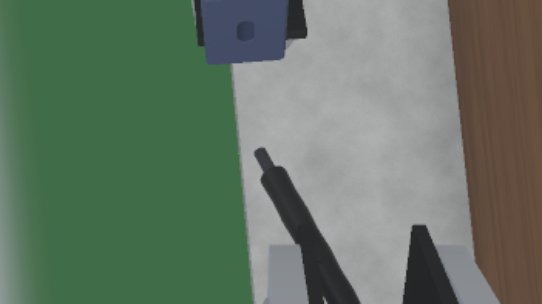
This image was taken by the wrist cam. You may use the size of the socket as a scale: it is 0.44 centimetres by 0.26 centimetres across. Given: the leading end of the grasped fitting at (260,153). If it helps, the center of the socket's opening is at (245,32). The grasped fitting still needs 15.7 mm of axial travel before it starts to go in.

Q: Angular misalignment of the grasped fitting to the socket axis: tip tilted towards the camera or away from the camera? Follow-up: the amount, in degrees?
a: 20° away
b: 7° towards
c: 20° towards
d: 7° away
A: b

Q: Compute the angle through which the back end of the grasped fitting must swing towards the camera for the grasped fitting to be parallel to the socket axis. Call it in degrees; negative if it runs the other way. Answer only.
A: 7

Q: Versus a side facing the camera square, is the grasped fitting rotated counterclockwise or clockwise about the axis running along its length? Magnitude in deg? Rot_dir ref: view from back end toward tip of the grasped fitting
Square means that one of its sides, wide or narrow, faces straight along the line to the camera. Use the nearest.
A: 0°

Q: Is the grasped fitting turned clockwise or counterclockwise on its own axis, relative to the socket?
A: Counterclockwise

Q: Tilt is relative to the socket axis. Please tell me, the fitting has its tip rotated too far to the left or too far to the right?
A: Too far to the left.

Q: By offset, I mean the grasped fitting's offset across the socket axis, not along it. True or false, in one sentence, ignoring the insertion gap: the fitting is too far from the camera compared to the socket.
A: True, it is too far from the camera.

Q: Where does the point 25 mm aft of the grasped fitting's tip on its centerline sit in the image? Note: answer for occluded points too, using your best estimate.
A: (335,288)

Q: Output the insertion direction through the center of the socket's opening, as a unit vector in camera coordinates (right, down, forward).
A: [-0.09, -0.89, 0.45]

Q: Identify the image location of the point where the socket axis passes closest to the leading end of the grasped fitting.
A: (256,114)

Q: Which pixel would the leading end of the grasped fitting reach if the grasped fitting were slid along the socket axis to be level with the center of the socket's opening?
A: (250,74)
